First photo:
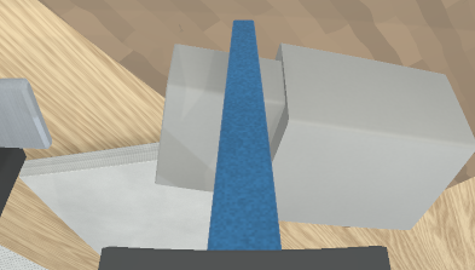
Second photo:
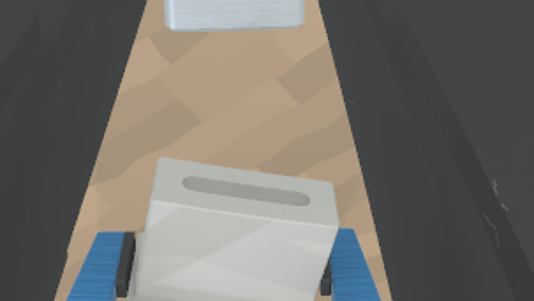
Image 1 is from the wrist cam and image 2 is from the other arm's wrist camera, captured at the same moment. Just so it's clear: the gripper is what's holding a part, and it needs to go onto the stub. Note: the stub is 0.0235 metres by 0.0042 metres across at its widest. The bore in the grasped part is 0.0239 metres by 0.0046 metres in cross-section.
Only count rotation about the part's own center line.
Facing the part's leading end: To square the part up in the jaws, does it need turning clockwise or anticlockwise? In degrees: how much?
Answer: 0°
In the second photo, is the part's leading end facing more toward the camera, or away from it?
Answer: toward
